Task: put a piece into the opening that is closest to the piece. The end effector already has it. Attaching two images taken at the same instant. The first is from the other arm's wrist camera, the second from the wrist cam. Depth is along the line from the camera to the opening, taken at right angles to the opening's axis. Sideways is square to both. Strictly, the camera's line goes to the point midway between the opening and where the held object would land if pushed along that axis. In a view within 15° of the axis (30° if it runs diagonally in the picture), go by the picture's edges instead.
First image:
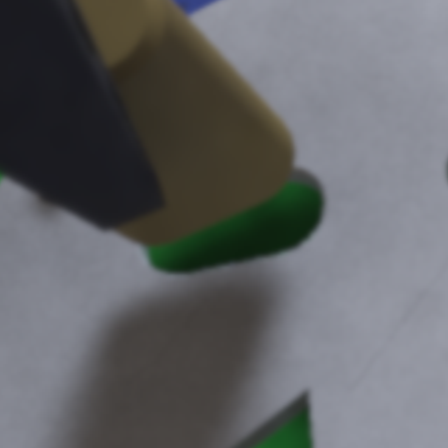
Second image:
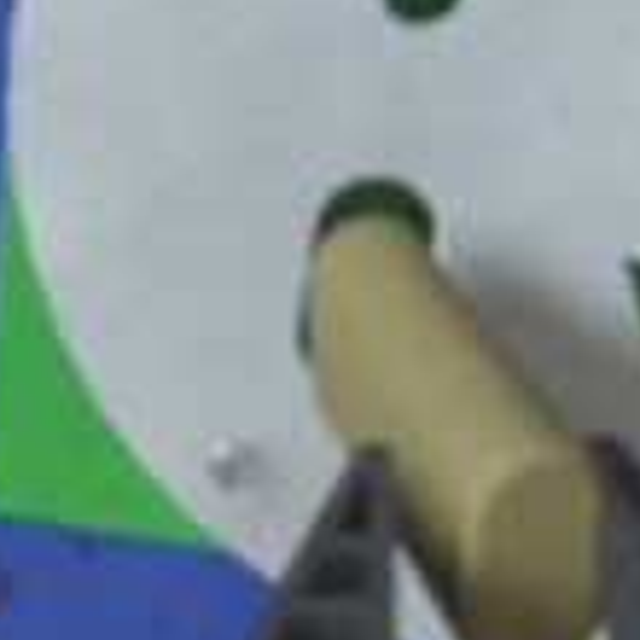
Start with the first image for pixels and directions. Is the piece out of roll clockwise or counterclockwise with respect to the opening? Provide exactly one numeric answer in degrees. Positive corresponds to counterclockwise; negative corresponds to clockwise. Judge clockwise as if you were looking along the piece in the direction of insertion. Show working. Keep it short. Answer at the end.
Across its tip, its midline runs from (123, 214) to (284, 142)
Matched to the opening, that would run from (119, 196) to (288, 159)
So it's rolled about 12° counterclockwise
Answer: 12
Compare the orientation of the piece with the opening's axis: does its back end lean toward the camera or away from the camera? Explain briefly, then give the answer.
If it were straight, the piece would be seen about 38° from end-on
It's seen about 23° from end-on
Its back end leans 38 - 23 = 15° toward the camera, so its tip points away from the camera
Answer: Toward
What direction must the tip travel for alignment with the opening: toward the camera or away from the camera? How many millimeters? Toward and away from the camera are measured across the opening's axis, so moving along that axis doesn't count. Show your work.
The first image: tip at (203, 178), opening at (230, 219)
The second image: tip at (366, 323), opening at (368, 287)
Let g be the gap along the axis, d the offset away from the first image's camera, and s the offset to the right in the first image
s ≈ 0.0 mm
In the first image it looks 5.6 mm out along the axis: 0.59 g + 0.81 d = 5.6
In the second image it looks 0.0 mm across the axis (right is positive): -0.96 d - 0.27 s = 0.0
Solving: g = 9.5 mm, d = 0.0 mm
Answer: 0.0 mm
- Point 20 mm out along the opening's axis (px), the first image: (173, 128)
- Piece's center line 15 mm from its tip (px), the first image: (160, 143)
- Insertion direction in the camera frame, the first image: [0.16, 0.51, 0.85]
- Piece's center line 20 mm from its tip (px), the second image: (431, 418)
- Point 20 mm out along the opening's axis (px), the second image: (365, 366)
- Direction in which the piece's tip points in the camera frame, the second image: [-0.25, -0.50, 0.83]
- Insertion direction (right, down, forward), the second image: [0.05, -0.46, 0.88]
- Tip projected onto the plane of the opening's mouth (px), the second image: (368, 287)
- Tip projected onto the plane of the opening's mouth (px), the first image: (229, 219)
